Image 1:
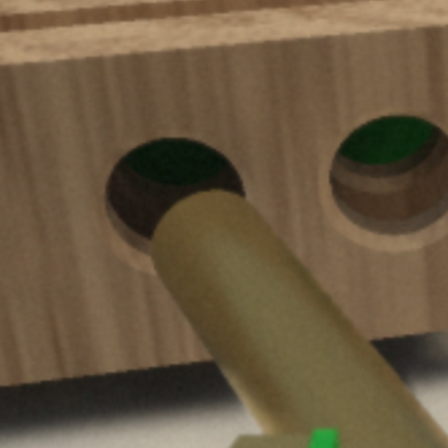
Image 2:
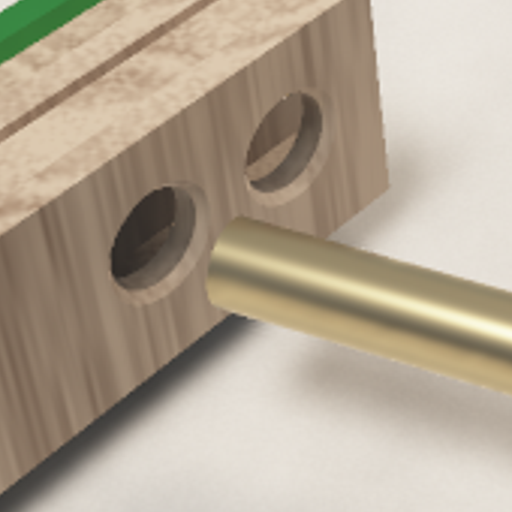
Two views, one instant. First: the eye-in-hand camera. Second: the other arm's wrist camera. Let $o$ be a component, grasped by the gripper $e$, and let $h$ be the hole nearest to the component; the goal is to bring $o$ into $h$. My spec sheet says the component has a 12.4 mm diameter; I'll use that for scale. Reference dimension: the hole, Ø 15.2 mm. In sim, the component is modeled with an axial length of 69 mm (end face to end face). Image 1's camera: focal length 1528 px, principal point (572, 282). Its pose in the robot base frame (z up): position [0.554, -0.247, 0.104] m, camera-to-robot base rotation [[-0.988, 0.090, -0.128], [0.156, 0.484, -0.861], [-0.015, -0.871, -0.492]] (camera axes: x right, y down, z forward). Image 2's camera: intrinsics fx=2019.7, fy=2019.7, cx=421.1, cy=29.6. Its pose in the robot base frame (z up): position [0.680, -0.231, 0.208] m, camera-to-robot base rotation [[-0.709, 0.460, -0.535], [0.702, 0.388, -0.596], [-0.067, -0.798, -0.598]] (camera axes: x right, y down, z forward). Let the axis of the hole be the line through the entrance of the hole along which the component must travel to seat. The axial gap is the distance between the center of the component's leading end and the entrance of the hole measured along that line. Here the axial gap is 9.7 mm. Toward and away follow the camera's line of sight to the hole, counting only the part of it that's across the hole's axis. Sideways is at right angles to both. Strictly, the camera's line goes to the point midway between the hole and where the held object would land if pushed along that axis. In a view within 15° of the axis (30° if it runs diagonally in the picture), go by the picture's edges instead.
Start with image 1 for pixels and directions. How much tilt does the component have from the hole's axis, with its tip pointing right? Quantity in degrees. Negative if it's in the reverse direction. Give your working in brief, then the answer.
Tip at (209, 244)
30 mm back along its center line: (312, 381)
If it were straight, that would be at (213, 398)
The difference has a component of 99.0 px right
At about 11.37 px/mm, that's 99.0 / 11.37 = 8.7 mm
Its back end leans asin(8.7 / 30) = 17° that way, so its tip points left
Final answer: -17
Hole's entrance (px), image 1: (175, 205)
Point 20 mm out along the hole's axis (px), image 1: (174, 293)
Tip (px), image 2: (230, 261)
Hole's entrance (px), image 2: (160, 243)
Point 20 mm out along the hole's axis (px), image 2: (267, 309)
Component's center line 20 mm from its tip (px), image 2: (368, 301)
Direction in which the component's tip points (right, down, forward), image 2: [-0.91, -0.21, 0.37]
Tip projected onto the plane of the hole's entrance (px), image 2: (180, 231)
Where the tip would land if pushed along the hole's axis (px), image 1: (208, 204)

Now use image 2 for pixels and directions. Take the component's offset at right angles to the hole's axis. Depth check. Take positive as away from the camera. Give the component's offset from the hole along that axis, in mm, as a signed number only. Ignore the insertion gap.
+2.2

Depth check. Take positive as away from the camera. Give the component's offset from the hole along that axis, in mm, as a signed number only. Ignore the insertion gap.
+2.2
